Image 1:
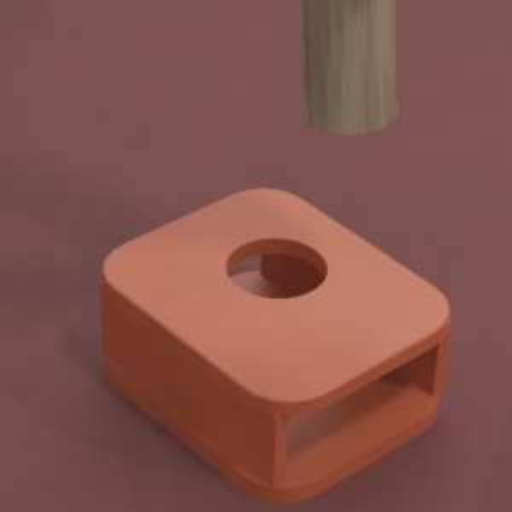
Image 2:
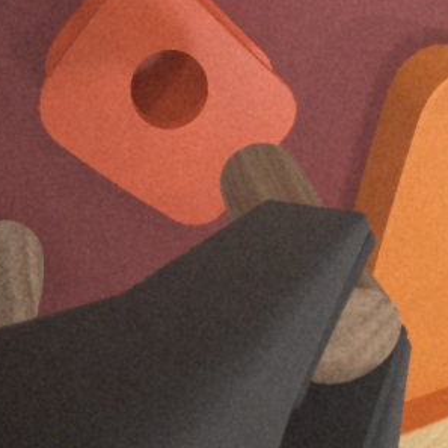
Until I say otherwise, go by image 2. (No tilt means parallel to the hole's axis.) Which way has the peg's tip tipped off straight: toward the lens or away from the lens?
Away from the lens, by 7°.
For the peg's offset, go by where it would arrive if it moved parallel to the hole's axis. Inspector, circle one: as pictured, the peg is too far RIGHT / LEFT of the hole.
Right
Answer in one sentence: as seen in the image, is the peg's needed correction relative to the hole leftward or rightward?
Its needed correction is leftward.
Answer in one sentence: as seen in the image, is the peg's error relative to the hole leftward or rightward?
Its error is rightward.
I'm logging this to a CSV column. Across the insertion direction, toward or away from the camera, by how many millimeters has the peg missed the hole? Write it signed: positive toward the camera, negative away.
-6.2
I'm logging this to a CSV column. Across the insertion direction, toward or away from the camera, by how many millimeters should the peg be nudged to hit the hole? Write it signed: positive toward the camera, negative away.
6.2
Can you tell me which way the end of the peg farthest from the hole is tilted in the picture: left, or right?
Left
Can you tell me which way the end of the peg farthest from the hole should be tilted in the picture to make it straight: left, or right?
Right
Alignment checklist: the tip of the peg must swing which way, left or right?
left
